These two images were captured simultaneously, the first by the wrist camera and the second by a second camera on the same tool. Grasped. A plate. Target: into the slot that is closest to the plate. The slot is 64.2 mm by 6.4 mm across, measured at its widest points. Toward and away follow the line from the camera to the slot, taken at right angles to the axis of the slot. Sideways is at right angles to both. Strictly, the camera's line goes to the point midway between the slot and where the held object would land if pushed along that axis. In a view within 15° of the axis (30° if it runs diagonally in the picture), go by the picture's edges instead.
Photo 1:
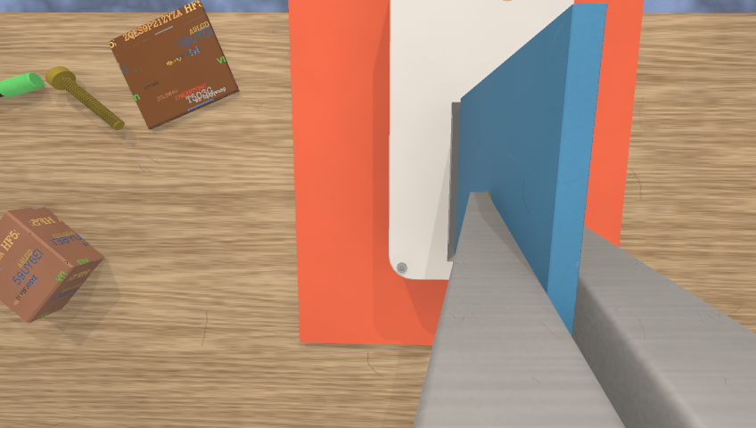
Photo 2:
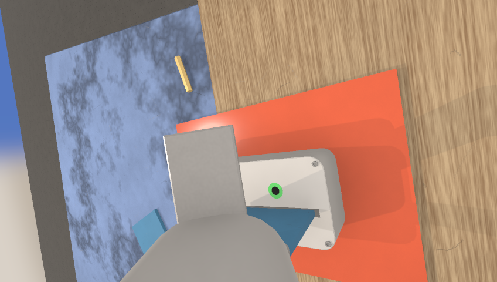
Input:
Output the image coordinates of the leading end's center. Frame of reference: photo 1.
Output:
(463, 181)
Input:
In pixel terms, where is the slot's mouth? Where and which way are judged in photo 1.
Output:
(457, 184)
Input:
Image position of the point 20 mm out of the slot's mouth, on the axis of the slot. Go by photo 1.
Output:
(468, 187)
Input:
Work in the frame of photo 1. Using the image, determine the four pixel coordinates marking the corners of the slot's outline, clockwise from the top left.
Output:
(451, 102), (468, 101), (462, 261), (447, 261)
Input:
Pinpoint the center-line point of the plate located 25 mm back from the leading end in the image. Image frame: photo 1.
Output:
(478, 188)
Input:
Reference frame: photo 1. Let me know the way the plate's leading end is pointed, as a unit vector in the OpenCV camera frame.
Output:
[0.05, -0.17, 0.98]
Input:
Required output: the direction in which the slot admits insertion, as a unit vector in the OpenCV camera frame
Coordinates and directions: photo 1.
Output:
[0.04, -0.14, 0.99]
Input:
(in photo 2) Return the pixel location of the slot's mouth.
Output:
(279, 210)
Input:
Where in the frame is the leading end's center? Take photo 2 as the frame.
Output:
(274, 211)
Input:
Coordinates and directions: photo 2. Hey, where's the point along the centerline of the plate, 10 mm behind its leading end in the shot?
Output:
(269, 216)
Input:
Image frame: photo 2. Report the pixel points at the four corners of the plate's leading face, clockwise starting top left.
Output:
(241, 207), (314, 209), (315, 215), (242, 212)
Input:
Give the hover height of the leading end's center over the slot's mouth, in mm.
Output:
4 mm
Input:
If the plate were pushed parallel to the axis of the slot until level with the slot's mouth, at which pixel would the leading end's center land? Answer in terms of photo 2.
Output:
(277, 209)
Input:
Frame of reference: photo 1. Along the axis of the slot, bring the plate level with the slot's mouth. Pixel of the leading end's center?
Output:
(461, 181)
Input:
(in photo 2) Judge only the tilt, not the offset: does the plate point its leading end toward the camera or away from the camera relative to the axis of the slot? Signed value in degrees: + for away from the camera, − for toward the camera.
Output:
1
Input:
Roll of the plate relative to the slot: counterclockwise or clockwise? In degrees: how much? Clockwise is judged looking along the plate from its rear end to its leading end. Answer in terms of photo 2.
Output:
0°
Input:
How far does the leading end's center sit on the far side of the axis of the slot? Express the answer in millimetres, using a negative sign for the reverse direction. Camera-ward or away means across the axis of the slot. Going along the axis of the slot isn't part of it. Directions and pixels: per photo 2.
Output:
0
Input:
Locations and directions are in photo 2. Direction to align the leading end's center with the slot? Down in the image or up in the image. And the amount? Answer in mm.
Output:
down, 2 mm
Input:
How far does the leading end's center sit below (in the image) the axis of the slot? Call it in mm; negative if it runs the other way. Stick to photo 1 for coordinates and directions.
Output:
-1
